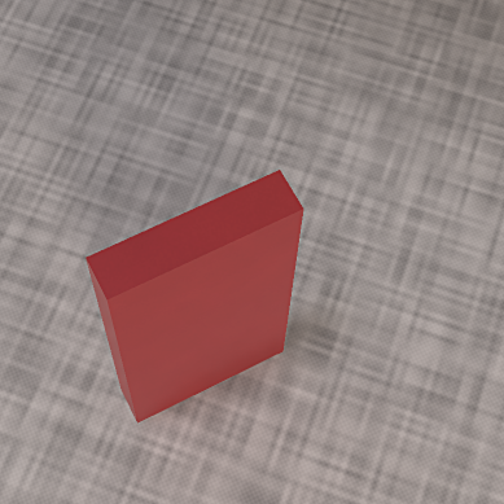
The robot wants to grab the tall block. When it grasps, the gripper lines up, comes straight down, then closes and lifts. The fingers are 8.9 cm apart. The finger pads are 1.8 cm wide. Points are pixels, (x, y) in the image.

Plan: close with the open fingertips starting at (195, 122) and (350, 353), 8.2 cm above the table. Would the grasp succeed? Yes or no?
Yes
